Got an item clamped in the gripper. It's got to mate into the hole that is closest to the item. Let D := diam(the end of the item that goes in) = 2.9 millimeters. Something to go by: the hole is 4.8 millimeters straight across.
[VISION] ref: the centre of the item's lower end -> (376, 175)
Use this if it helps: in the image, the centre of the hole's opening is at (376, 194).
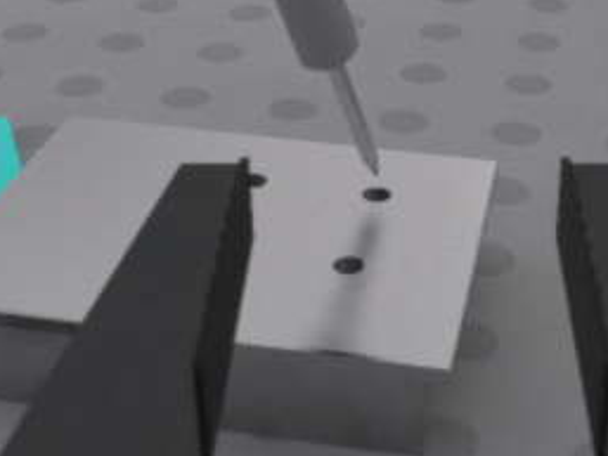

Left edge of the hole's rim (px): (362, 194)
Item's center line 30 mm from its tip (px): (325, 39)
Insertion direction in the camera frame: [-0.03, 0.89, 0.45]
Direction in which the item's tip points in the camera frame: [0.23, 0.72, 0.65]
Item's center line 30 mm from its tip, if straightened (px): (379, 8)
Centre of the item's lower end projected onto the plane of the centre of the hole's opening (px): (376, 193)
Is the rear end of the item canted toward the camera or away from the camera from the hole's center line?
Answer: Toward
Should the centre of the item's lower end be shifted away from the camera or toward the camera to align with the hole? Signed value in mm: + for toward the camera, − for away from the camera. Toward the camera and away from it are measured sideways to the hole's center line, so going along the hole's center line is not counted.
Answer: 1
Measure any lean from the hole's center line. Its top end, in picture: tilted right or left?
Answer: left
